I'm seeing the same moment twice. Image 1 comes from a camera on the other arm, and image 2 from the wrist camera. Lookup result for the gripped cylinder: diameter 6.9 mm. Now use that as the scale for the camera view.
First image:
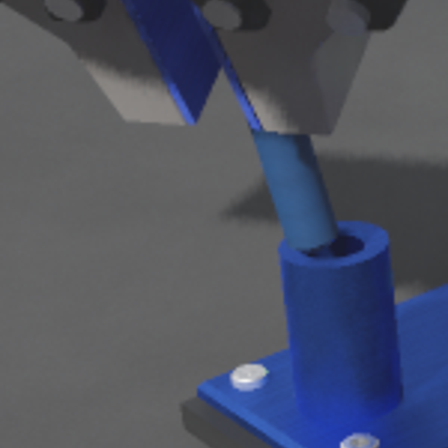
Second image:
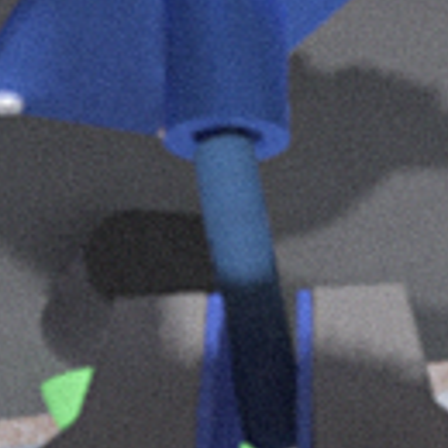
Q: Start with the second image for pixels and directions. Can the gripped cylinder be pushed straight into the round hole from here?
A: No. Tilt the gripped cylinder's back end 8.6° to the left and 6.0° away from the viewer, pivoting on its tip. Shift the gripped cylinder 1 mm to the right and 5 mm away from the viewer. Then push it straight in.
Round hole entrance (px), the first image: (333, 243)
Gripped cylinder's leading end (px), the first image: (315, 244)
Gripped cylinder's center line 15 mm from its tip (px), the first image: (282, 141)
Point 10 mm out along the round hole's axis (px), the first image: (326, 173)
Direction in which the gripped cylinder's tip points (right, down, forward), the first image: [0.25, 0.90, 0.36]
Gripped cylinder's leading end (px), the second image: (221, 142)
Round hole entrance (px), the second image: (226, 141)
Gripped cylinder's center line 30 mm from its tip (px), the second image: (270, 399)
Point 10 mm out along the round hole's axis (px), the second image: (228, 223)
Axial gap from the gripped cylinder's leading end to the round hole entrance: 2 mm
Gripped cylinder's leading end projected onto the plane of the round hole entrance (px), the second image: (221, 123)
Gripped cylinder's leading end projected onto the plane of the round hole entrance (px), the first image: (317, 260)
